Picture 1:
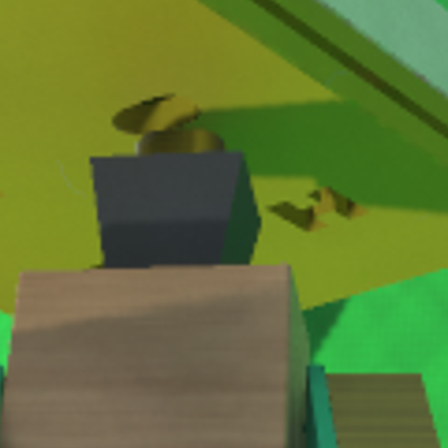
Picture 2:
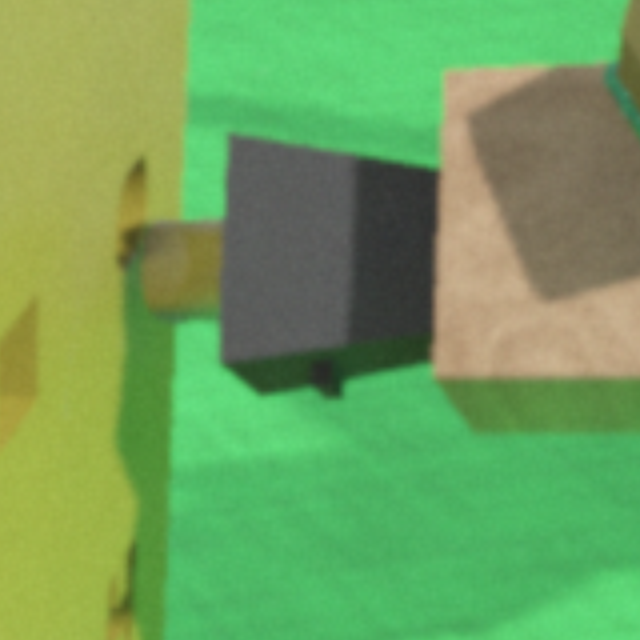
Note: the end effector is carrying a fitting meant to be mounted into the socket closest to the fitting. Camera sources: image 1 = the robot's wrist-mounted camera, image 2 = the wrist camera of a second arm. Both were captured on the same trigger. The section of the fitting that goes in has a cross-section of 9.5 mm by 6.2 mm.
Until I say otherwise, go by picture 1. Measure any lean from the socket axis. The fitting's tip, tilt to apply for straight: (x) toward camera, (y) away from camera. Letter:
x
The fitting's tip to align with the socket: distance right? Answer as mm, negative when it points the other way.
-2.7
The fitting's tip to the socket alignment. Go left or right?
Left
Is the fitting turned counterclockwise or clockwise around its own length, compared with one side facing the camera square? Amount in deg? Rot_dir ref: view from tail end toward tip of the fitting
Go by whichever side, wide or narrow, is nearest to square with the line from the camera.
Counterclockwise, 12°
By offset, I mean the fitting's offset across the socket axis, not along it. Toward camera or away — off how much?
2.9 mm away from the camera.
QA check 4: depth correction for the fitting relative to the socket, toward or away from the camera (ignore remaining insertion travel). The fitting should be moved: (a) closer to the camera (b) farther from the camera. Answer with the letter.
a
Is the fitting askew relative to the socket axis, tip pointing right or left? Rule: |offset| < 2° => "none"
Right
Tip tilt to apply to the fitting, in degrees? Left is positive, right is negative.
+4°
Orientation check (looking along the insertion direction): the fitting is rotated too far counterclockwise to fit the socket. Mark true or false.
False
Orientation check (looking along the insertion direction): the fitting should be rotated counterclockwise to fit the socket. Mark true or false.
True
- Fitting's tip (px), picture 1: (181, 144)
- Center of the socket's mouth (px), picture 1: (156, 116)
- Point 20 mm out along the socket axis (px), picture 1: (155, 295)
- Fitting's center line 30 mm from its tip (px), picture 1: (162, 411)
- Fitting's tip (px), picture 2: (157, 272)
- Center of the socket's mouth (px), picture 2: (132, 214)
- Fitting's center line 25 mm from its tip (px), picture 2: (549, 264)
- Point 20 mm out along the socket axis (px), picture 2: (443, 236)
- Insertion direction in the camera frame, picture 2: [-0.95, -0.12, 0.30]
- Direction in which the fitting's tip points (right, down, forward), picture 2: [-0.94, -0.03, 0.35]
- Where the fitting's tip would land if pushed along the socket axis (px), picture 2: (131, 270)
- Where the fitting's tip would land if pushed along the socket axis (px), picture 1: (181, 129)
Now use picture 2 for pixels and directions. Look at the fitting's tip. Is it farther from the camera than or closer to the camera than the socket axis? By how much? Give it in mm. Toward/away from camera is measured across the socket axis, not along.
Farther, 1.5 mm
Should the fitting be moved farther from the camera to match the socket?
No
